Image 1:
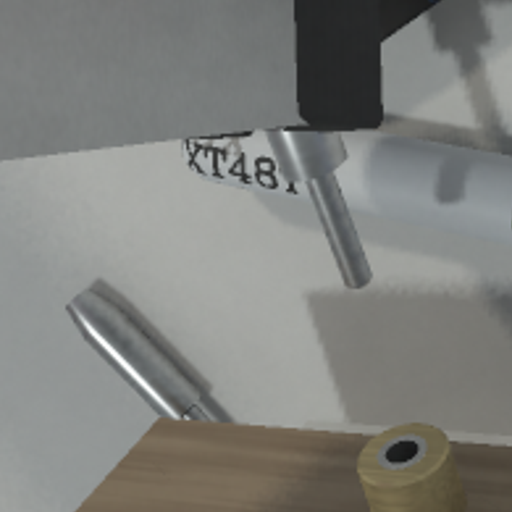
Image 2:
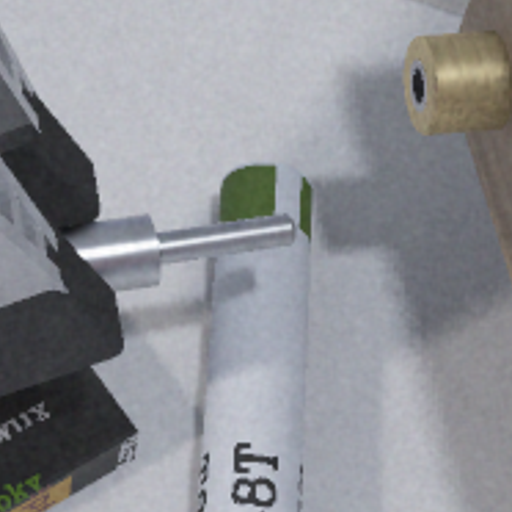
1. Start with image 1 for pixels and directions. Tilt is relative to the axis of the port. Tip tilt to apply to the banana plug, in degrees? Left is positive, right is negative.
+3°
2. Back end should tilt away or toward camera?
toward
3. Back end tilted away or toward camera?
away
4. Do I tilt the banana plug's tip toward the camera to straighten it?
No.
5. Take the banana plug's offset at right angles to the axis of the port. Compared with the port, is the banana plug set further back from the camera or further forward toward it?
Further back
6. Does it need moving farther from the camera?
No.
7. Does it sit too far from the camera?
Yes.
